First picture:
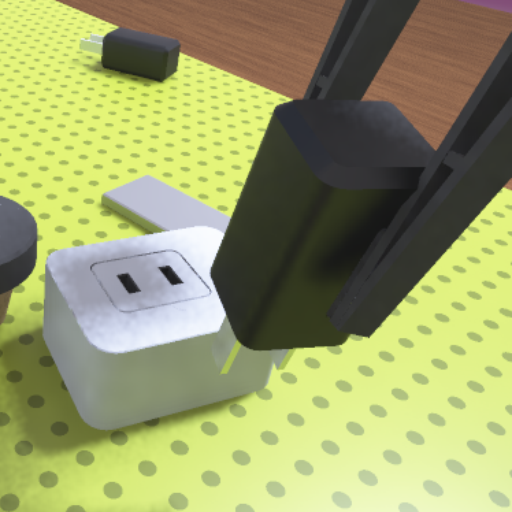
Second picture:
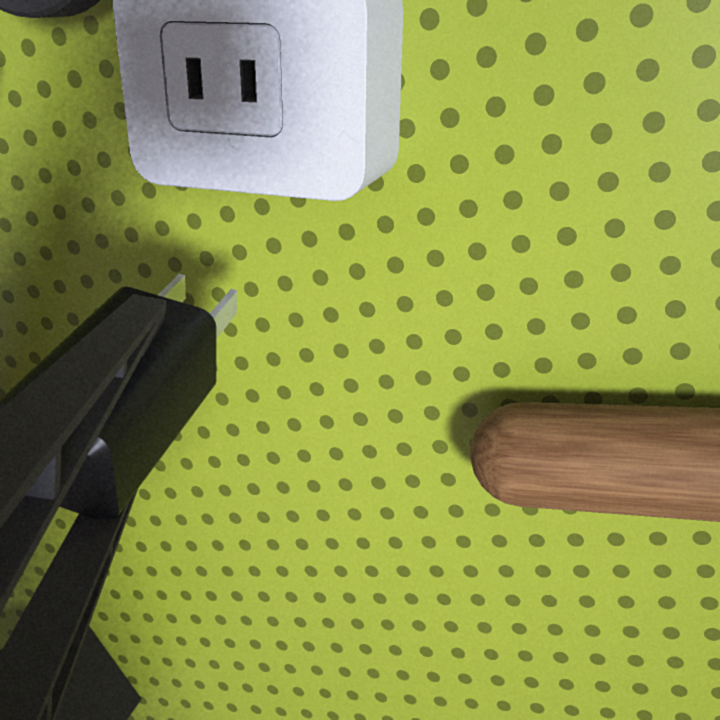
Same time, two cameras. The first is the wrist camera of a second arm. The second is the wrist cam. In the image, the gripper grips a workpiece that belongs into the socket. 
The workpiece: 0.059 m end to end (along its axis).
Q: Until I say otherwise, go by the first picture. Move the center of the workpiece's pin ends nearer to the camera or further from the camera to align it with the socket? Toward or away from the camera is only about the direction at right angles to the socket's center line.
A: further
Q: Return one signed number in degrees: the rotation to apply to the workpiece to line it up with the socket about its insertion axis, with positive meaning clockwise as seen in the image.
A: -10
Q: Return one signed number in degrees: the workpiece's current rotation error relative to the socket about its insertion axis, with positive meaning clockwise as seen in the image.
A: 10
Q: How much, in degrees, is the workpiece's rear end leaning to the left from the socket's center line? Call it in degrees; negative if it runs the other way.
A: -7
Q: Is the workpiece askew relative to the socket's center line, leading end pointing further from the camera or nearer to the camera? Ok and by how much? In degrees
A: further, 9°
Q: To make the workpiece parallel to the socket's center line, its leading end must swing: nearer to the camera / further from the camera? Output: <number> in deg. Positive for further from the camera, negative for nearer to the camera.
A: -9
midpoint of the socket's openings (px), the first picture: [149, 279]
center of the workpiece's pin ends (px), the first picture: [246, 360]
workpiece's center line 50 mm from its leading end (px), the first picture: [343, 175]
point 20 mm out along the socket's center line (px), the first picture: [158, 216]
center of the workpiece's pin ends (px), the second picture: [208, 292]
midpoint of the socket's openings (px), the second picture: [221, 79]
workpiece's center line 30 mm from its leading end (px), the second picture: [138, 371]
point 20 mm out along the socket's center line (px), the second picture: [171, 89]
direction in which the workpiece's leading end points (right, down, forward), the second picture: [0.30, -0.58, 0.76]
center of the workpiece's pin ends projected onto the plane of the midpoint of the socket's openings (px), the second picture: [231, 277]
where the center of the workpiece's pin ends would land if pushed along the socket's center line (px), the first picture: [236, 398]
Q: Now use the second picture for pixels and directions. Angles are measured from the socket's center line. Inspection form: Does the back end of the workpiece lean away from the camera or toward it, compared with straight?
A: The back end leans 4° away from the camera.
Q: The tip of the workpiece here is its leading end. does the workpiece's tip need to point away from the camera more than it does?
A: yes
